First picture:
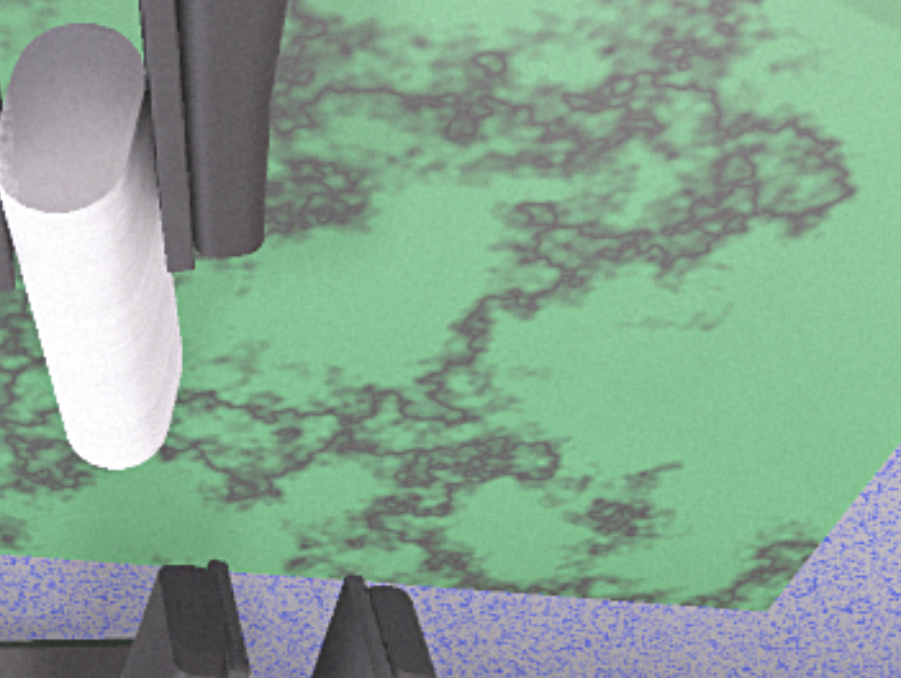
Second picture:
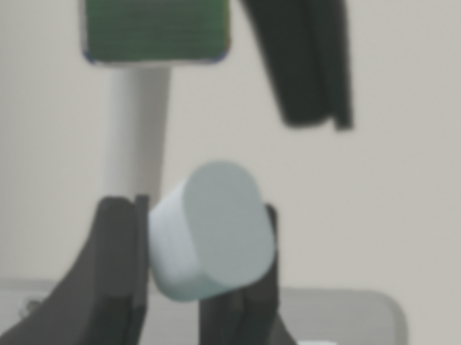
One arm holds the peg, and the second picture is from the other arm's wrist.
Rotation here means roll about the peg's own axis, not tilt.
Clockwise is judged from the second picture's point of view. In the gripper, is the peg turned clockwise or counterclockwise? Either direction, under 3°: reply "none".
counterclockwise
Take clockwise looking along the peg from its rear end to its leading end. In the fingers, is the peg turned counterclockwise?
no
